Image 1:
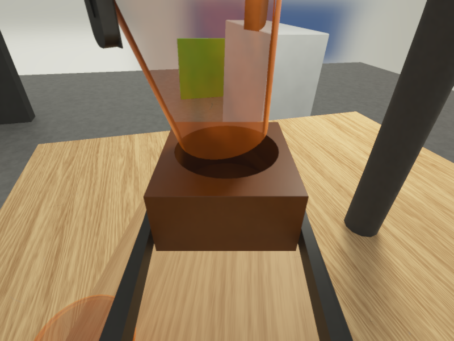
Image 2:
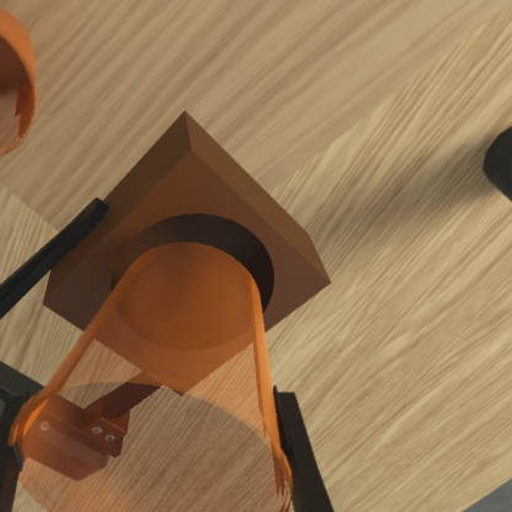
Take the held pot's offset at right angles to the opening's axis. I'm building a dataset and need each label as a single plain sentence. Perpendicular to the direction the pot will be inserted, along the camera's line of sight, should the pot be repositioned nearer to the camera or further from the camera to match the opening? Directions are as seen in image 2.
It should be repositioned further from the camera.
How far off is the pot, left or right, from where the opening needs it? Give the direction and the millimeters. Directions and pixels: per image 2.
1.6 mm left
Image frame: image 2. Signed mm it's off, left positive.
1.6 mm
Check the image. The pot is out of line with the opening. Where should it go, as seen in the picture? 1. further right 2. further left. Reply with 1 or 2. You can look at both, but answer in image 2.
1
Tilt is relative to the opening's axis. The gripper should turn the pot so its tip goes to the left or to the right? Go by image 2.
So the tip goes to the left.
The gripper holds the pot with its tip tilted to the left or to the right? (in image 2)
The tip is tilted to the right.
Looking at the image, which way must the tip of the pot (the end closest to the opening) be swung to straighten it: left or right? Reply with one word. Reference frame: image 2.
left
